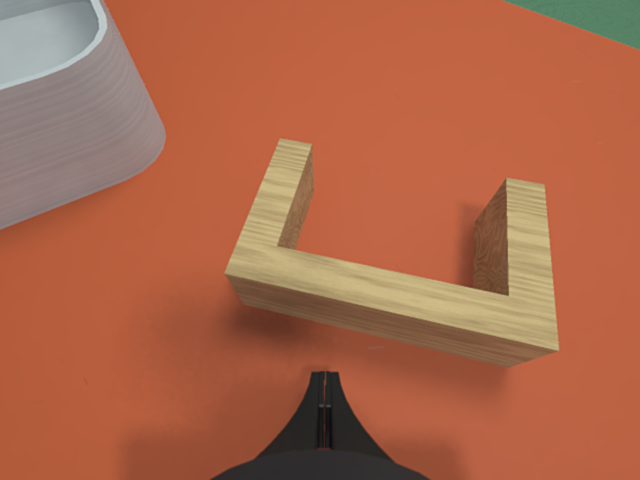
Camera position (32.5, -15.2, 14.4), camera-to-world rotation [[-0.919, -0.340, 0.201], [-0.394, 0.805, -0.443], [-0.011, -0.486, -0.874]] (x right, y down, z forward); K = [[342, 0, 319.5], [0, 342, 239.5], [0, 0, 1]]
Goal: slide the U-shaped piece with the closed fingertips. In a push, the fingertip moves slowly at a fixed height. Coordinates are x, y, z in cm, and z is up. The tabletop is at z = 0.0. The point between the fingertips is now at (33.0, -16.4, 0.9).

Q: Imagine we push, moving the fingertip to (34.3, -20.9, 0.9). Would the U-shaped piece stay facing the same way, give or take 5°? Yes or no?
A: No

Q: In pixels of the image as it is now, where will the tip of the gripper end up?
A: (338, 271)

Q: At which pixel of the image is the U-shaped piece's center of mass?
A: (384, 267)
